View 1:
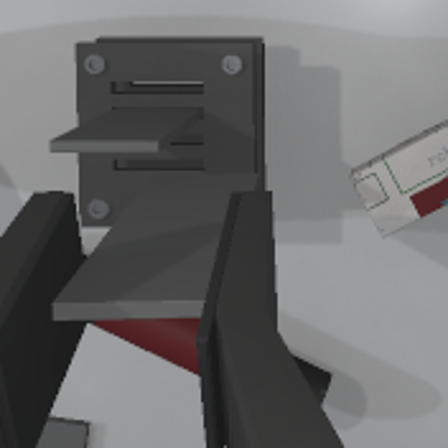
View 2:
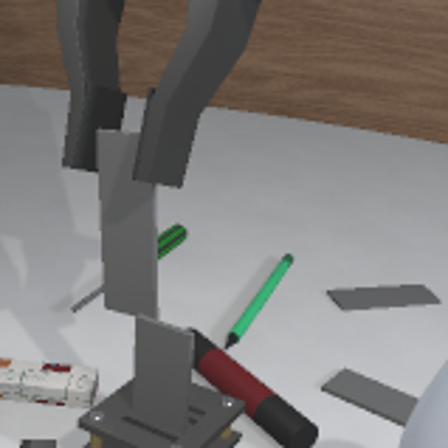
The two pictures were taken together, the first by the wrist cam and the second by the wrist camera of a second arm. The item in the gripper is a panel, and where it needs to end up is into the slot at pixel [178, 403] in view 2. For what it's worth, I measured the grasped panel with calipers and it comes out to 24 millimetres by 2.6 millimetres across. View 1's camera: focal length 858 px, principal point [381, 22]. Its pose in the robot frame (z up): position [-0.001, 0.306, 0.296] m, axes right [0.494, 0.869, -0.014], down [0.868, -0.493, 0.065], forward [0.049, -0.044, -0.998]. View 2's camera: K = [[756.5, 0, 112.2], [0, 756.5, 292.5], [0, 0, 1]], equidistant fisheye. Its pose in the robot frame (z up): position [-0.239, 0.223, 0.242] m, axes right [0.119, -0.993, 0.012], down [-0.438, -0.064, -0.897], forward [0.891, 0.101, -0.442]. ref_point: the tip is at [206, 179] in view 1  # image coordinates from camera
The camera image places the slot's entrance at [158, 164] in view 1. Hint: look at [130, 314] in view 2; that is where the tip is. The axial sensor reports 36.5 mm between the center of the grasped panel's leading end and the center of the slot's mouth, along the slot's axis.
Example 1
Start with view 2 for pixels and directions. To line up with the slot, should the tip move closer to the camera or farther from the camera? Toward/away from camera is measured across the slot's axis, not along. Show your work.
View 2: tip at [130, 314], slot at [178, 403]
View 1: tip at [206, 179], slot at [158, 164]
Let g be the gap along the axis, d the offset away from view 2's camera, and s the offset to the right in view 2
s ≈ -20.5 mm
In view 2 it looks 33.4 mm out along the axis: 0.82 g + 0.57 d + 0.02 s = 33.4
In view 1 it looks 9.5 mm across the axis (down is positive): 0.99 d - 0.14 s = 9.5
Solving: g = 36.6 mm, d = 6.7 mm
Answer: Closer
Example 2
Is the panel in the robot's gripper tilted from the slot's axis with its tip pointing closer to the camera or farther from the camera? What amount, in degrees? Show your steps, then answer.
If it were straight, the panel would be seen about 62° from end-on
It's seen about 66° from end-on
Its rear end leans 66 - 62 = 4° farther from the camera, so its tip points closer to the camera
Answer: Closer, 4°
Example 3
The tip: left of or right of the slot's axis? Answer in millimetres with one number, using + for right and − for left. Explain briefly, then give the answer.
Tip at [130, 314], slot at [178, 403]
Gap along the axis ≈ 36.5 mm
Pushed straight in, it lands at [128, 392]
Its miss has a component of 50.3 px left
Scale that way ≈ 2.45 px/mm
Offset = 50.3 / 2.45 = 20.5 mm
Answer: -20.5
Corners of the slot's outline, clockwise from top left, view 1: [112, 158], [204, 158], [204, 171], [113, 170]
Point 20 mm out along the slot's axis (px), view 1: [136, 183]
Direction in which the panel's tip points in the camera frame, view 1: [-0.06, -0.08, 0.99]
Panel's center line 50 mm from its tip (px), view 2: [126, 189]
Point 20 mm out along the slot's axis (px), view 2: [181, 361]
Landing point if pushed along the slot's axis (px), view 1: [235, 145]
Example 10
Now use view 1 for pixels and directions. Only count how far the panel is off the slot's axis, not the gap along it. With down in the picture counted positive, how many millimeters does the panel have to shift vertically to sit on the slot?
5.2 mm
